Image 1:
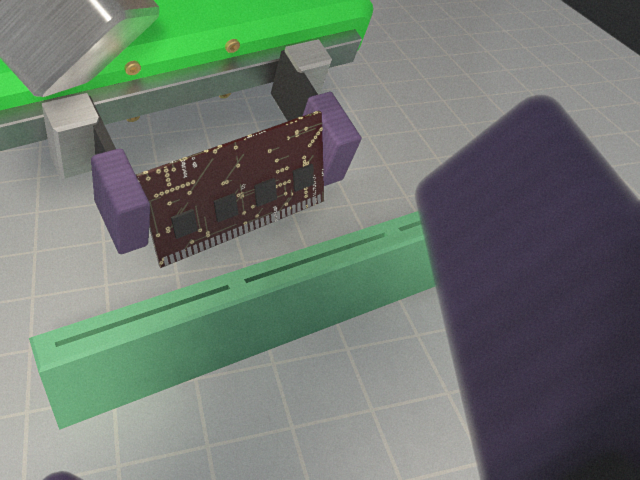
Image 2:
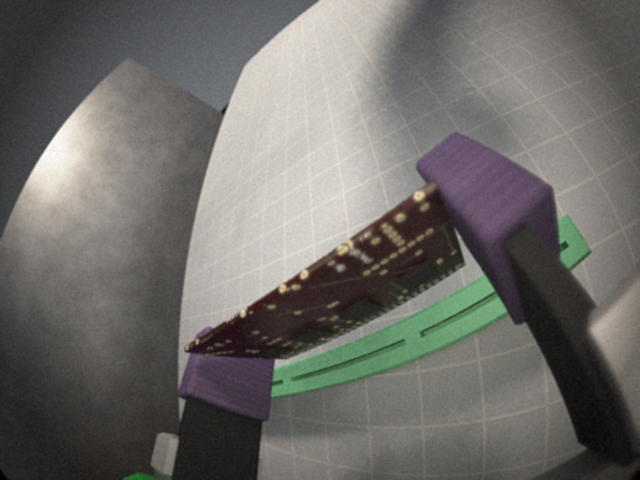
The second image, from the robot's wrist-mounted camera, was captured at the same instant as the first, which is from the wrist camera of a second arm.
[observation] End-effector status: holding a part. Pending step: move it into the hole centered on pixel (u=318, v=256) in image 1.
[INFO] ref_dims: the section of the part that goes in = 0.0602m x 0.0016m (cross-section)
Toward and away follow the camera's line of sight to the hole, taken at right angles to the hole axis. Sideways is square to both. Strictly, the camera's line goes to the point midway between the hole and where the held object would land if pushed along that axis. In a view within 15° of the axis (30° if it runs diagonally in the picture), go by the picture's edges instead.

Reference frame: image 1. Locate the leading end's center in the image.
(245, 232)
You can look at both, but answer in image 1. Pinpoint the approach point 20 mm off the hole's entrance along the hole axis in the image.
(320, 215)
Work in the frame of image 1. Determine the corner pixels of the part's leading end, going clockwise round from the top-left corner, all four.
(161, 264), (319, 200), (321, 202), (163, 267)
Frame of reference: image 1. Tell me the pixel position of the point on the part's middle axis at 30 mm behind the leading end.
(235, 157)
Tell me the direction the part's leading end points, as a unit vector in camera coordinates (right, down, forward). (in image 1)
[0.02, 0.74, 0.67]
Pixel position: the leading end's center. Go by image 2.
(364, 321)
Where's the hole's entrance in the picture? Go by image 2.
(339, 366)
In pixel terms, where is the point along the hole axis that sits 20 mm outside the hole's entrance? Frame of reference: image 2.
(307, 370)
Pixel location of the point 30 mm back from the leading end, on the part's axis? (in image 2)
(287, 306)
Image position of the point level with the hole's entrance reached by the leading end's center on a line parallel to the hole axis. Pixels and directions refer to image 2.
(402, 323)
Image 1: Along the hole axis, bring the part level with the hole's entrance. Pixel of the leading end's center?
(248, 294)
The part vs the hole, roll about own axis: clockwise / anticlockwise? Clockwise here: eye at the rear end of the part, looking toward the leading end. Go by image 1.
anticlockwise
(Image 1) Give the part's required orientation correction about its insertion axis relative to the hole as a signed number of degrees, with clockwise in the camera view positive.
3.4°
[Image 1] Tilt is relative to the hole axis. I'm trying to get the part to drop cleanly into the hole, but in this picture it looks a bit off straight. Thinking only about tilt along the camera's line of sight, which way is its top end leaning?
Toward the camera
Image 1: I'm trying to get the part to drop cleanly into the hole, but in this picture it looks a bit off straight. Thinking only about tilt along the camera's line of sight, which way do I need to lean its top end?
Away from the camera
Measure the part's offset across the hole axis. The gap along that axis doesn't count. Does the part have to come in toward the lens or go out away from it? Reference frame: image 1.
out
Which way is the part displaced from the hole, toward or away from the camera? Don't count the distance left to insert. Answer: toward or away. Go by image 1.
toward
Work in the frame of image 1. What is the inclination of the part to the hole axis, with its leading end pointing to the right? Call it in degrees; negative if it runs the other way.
3.2
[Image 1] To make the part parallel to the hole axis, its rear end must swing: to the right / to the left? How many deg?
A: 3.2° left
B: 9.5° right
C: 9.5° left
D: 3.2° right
D
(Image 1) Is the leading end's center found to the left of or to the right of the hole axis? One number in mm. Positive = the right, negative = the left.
-25.8
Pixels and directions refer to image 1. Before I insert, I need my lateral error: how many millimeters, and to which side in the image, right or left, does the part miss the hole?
25.8 mm, left
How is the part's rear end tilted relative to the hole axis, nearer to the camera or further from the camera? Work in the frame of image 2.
nearer
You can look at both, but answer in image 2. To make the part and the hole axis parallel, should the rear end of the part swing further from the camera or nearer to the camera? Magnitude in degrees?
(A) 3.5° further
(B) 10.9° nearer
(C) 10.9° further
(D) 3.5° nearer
A
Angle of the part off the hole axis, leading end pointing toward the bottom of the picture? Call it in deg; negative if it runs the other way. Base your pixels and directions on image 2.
1.4
